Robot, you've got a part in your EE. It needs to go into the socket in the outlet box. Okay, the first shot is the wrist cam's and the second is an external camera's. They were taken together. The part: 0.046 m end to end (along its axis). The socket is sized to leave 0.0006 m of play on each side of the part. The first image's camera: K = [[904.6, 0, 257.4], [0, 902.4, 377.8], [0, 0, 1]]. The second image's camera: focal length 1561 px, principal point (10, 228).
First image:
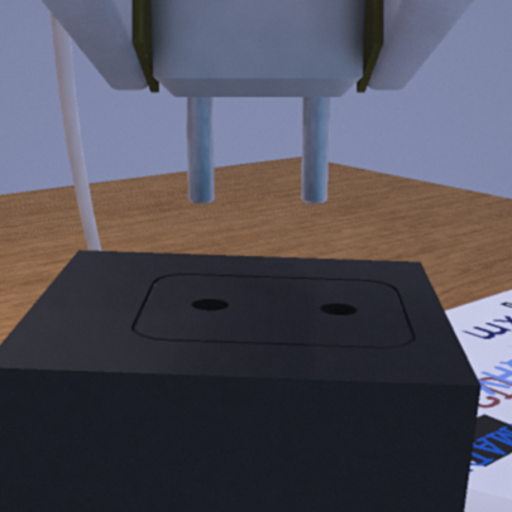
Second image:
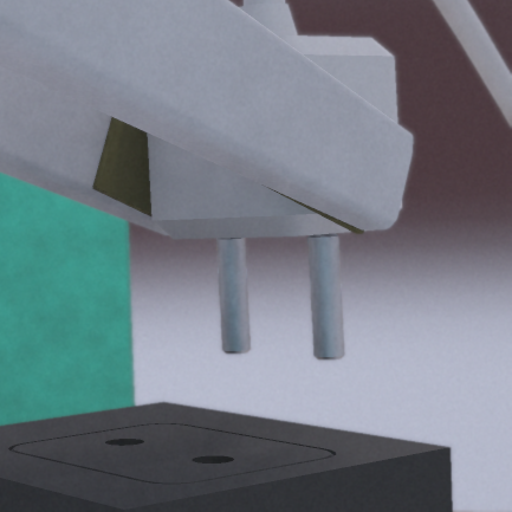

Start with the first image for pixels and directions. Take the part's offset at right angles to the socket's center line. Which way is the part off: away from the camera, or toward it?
away
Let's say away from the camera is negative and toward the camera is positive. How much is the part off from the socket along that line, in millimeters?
-25.1 mm
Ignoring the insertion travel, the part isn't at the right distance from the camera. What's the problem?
It's too far from the camera.
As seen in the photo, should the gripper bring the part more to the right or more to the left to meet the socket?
It should bring it more to the right.
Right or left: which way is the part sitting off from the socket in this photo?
left
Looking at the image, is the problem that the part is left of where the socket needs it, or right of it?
It's left of it.
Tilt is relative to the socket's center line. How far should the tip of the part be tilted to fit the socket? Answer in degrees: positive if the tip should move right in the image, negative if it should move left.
-2°
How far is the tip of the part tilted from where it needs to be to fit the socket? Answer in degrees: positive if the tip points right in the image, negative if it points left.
+2°
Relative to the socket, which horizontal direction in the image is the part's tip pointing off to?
Right
